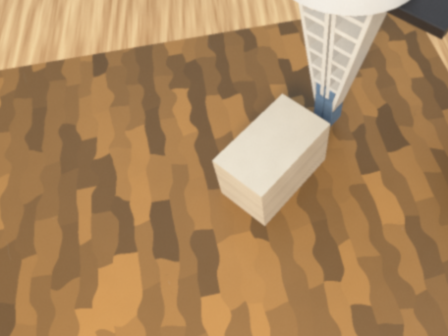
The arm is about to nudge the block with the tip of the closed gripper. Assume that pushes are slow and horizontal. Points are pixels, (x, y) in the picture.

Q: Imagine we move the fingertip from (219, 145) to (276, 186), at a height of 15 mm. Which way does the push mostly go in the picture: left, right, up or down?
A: right

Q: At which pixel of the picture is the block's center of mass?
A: (273, 159)

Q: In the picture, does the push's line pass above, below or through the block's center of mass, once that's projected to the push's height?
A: Below it

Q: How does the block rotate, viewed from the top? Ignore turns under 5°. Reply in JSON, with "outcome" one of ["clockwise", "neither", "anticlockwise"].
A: {"outcome": "anticlockwise"}
